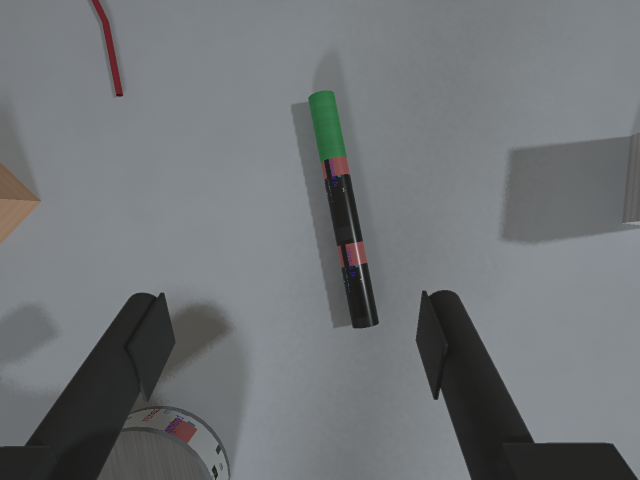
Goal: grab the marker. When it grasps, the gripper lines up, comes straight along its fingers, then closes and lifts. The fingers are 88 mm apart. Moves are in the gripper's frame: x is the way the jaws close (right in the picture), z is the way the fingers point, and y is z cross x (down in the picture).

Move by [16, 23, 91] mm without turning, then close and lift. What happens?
It's held firmly, and lifts cleanly.

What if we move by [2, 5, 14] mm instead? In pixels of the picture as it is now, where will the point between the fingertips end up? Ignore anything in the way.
[300, 304]

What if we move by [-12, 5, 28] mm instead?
[270, 283]

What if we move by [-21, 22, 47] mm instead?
[258, 291]

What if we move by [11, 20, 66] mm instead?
[324, 266]

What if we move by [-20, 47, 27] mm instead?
[258, 361]

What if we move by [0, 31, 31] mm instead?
[300, 328]

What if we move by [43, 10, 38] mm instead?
[395, 280]

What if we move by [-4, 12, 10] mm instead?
[287, 324]
